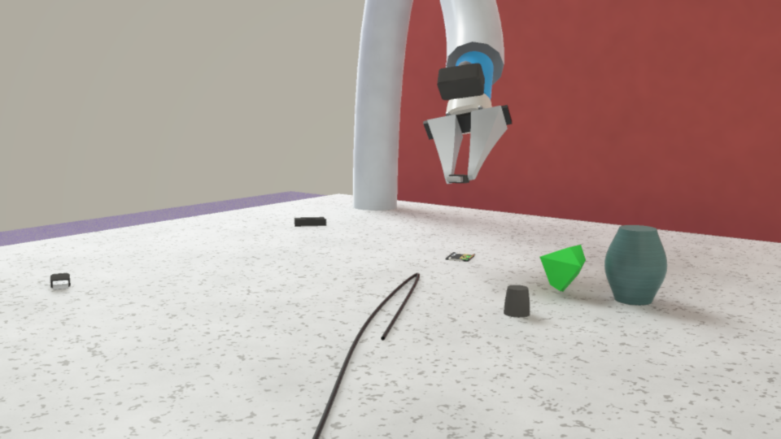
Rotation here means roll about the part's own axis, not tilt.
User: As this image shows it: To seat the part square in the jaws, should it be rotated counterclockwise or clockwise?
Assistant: counterclockwise
